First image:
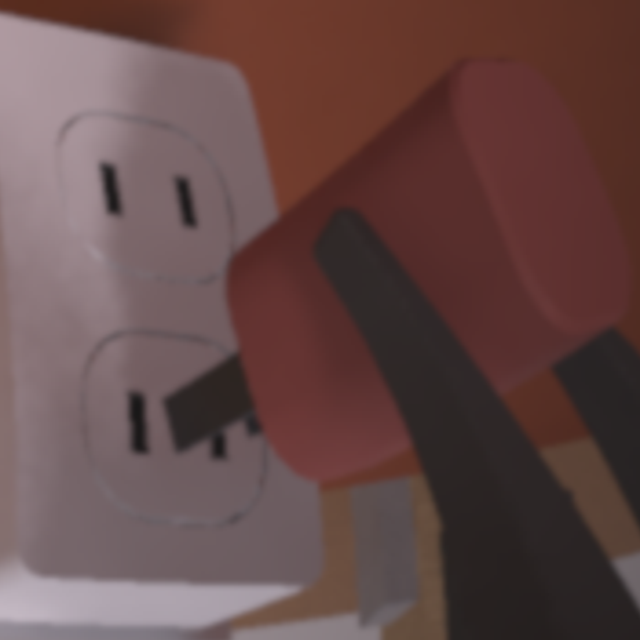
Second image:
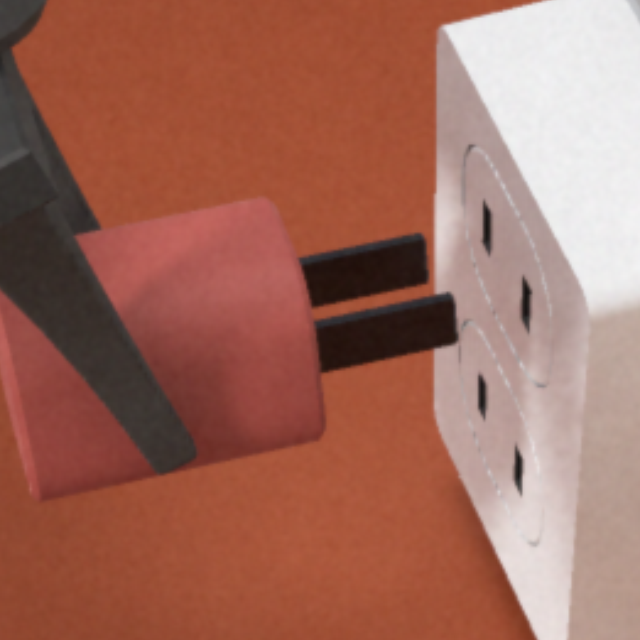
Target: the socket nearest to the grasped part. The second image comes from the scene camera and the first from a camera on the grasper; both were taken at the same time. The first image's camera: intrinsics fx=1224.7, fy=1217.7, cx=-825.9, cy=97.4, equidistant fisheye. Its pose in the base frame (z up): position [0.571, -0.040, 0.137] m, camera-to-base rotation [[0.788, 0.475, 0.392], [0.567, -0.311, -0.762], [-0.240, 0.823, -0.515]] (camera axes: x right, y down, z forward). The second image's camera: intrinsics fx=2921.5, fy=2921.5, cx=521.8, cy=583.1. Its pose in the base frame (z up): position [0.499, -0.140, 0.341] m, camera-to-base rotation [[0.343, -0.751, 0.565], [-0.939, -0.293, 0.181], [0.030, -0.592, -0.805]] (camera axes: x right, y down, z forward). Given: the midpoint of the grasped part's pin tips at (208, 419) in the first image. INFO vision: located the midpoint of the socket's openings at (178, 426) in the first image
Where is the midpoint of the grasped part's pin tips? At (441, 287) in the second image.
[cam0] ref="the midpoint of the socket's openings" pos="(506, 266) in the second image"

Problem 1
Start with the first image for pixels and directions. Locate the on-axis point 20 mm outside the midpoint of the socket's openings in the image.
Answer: (281, 358)
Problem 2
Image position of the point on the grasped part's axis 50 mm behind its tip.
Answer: (547, 187)
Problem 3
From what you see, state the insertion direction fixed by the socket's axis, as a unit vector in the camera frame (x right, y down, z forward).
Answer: [0.09, 0.55, 0.83]
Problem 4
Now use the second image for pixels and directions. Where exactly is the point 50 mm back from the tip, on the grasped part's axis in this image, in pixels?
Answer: (10, 378)
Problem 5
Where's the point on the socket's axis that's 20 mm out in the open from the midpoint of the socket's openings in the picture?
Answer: (344, 309)
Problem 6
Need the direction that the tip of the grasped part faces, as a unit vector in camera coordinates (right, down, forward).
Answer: [0.96, -0.22, 0.18]
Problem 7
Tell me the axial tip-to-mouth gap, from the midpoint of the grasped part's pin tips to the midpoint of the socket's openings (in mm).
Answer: 9.2 mm
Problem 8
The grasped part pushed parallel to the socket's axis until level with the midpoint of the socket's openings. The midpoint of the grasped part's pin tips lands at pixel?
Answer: (515, 267)
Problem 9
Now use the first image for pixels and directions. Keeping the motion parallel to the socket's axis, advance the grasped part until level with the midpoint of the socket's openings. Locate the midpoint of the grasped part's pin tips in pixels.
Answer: (162, 447)
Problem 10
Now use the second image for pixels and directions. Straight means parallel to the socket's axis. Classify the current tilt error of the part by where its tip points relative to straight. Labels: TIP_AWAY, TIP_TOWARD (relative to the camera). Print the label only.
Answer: TIP_TOWARD
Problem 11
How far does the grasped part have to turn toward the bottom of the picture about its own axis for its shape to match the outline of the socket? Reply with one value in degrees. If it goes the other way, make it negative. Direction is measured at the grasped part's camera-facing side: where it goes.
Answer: 14
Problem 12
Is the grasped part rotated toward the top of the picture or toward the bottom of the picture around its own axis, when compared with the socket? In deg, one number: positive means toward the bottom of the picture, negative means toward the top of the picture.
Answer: -14
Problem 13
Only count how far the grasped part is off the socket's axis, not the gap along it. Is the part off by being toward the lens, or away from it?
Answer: Toward the lens, 4.0 mm.
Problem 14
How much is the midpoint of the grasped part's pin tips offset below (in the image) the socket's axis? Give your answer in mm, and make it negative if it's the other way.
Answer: 0.4
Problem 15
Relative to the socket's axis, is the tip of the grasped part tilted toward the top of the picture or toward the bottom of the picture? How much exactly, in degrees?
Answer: down, 3°
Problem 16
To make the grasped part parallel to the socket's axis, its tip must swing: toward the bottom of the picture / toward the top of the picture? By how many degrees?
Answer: up, 3°
